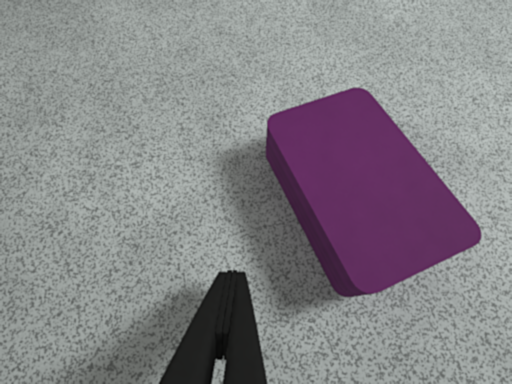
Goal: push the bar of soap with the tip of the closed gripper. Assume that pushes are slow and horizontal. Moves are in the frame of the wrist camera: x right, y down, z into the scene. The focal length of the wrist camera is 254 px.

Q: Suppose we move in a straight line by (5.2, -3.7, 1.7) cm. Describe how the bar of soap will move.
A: It slides along with almost no turn.
